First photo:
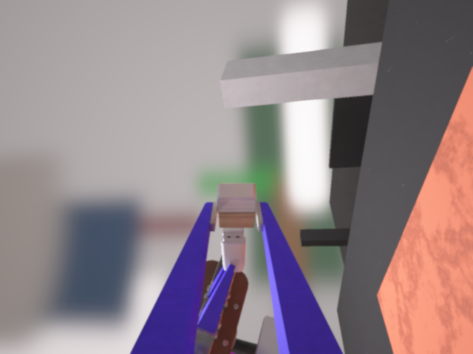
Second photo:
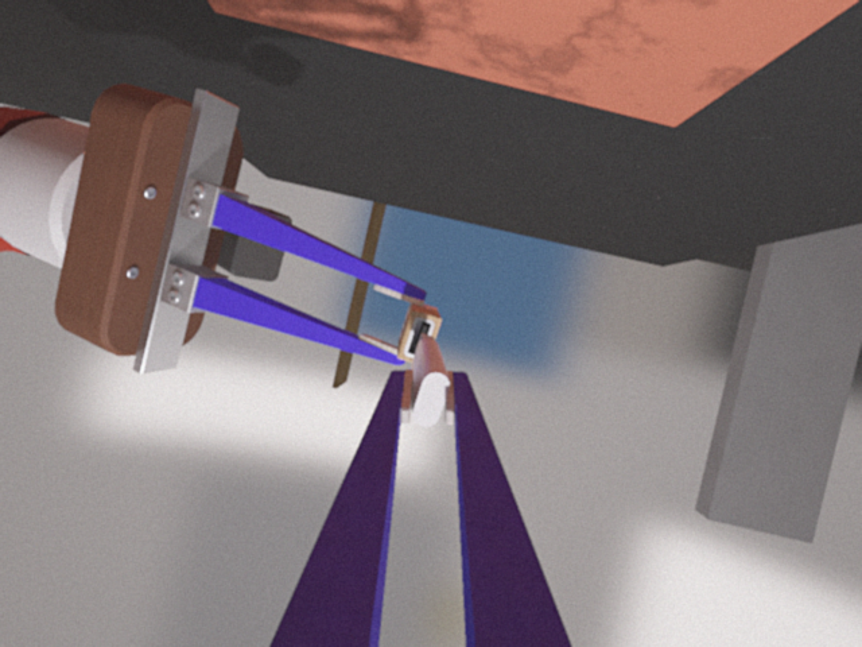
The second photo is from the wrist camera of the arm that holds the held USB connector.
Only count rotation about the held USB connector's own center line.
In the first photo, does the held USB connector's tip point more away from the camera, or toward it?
Toward
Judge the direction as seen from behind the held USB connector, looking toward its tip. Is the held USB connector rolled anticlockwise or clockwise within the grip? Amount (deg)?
Clockwise, 16°
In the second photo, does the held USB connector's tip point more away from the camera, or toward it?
Away
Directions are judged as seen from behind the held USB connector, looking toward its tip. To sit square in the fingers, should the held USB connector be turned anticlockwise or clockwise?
Anticlockwise
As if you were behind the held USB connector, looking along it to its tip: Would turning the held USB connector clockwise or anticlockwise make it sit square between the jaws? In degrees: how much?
Anticlockwise, 16°
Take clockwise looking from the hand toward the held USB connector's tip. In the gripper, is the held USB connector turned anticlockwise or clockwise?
Clockwise
